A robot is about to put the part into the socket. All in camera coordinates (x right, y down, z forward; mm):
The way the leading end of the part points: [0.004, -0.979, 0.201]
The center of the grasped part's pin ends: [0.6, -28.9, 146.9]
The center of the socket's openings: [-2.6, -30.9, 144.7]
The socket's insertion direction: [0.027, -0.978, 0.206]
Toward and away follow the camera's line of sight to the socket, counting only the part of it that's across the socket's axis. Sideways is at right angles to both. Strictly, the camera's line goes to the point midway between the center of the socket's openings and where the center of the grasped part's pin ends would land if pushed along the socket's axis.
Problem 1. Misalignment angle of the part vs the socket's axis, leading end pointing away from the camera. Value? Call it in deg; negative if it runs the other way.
0
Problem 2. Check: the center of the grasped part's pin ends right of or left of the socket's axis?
right
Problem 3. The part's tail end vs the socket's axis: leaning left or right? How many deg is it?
right, 1°
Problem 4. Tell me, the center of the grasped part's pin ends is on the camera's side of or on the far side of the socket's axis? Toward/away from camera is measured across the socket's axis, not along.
far side
